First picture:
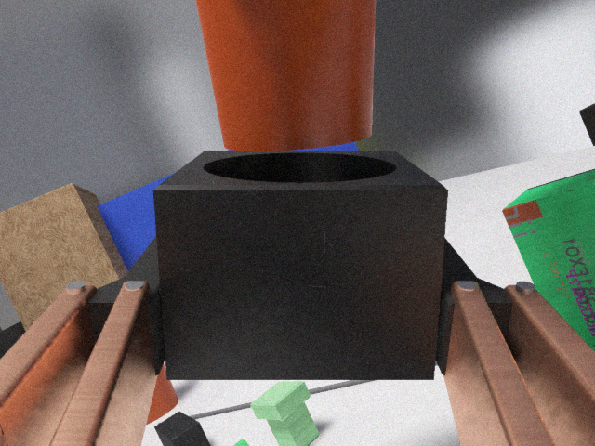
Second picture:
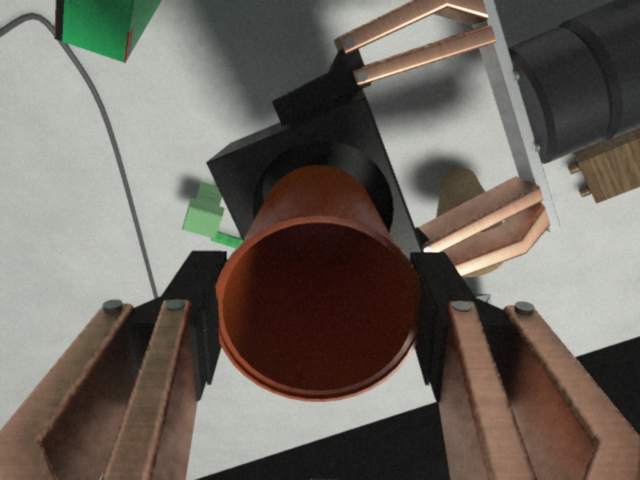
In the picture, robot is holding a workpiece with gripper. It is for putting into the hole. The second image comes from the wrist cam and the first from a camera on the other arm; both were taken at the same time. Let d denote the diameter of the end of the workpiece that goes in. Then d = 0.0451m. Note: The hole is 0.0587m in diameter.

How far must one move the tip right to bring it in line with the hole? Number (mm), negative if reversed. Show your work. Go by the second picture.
Tip at (318, 219), hole at (322, 211)
Gap along the axis ≈ 7.7 mm
Pushed straight in, it lands at (319, 214)
Its miss has a component of 3.3 px left
Scale that way ≈ 2.4 px/mm
Offset = 3.3 / 2.4 = 1.4 mm
=> 1.4
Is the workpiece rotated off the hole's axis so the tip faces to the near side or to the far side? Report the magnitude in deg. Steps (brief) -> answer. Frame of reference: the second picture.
If it were straight, the workpiece would be seen about 17° from end-on
It's seen about 20° from end-on
Its back end leans 20 - 17 = 3° to the far side, so its tip points to the near side
=> 3° to the near side
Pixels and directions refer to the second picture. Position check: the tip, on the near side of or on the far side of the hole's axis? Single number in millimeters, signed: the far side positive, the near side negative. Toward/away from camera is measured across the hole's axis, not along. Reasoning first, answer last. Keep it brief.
The second picture: tip at (318, 219), hole at (322, 211)
The first picture: tip at (297, 139), hole at (299, 165)
Let g be the gap along the axis, d the offset away from the second picture's camera, and s the offset to the right in the second picture
s ≈ -1.4 mm
In the second picture it looks 3.6 mm out along the axis: 0.27 g + 0.96 d + 0.01 s = 3.6
In the first picture it looks 7.9 mm out along the axis: 0.99 g + 0.08 d - 0.13 s = 7.9
Solving: g = 7.7 mm, d = 1.6 mm
=> 1.6
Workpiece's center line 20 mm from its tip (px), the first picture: (292, 72)
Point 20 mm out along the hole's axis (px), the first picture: (299, 98)
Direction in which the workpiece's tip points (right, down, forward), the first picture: [0.08, 0.96, 0.27]
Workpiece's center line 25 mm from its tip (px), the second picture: (318, 243)
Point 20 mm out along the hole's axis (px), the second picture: (320, 225)
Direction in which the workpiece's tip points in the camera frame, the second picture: [0.00, -0.38, 0.92]
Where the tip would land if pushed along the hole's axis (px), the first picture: (297, 164)
